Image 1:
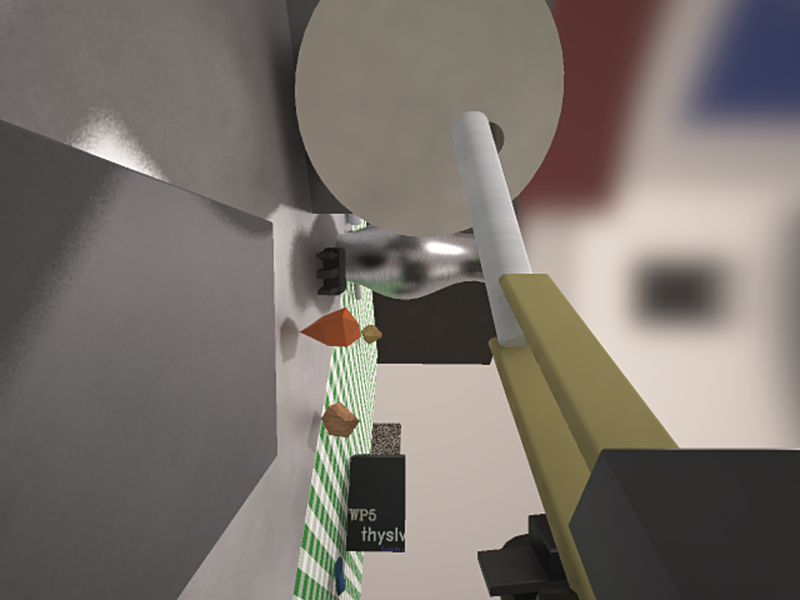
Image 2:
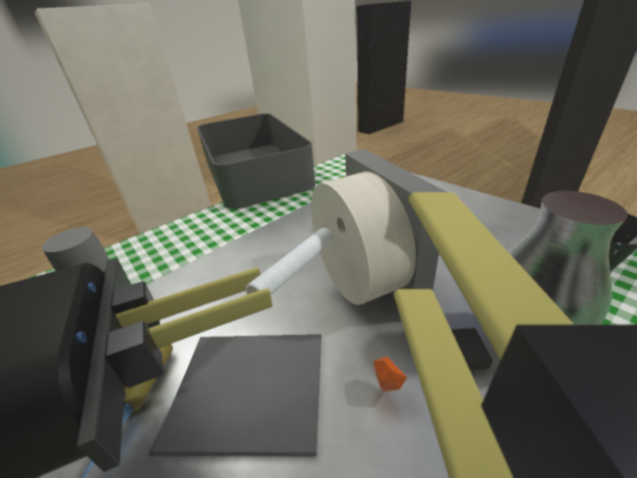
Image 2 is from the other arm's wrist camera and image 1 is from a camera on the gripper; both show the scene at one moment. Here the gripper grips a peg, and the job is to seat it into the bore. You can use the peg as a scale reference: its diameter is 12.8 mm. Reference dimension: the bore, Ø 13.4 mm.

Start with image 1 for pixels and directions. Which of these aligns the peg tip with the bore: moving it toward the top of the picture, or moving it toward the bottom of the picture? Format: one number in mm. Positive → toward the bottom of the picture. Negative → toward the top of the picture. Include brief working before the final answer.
Tip at (469, 125), bore at (486, 141)
Gap along the axis ≈ 9.4 mm
Pushed straight in, it lands at (465, 123)
Its miss has a component of 18.3 px toward the top of the picture
Scale that way ≈ 2.94 px/mm
Offset = 18.3 / 2.94 = 6.2 mm
So: 6.2
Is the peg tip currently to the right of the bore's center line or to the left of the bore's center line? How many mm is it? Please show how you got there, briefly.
Tip at (469, 125), bore at (486, 141)
Gap along the axis ≈ 9.4 mm
Pushed straight in, it lands at (465, 123)
Its miss has a component of 22.8 px to the left
Scale that way ≈ 2.68 px/mm
Offset = 22.8 / 2.68 = 8.5 mm
So: Left, 8.5 mm
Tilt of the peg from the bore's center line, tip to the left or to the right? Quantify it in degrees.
Left, 7°
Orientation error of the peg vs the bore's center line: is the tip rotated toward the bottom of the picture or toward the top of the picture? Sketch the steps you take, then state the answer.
Tip at (469, 125)
50 mm back along its center line: (500, 247)
If it were straight, that would be at (500, 149)
The difference has a component of 107.3 px toward the bottom of the picture
At about 3.84 px/mm, that's 107.3 / 3.84 = 27.9 mm
Its tail end leans asin(27.9 / 50) = 34° that way, so its tip points toward the top of the picture
So: Up
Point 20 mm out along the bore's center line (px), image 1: (497, 150)
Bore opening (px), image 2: (341, 226)
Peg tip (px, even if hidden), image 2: (326, 235)
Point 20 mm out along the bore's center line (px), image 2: (315, 234)
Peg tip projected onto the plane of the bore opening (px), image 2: (337, 231)
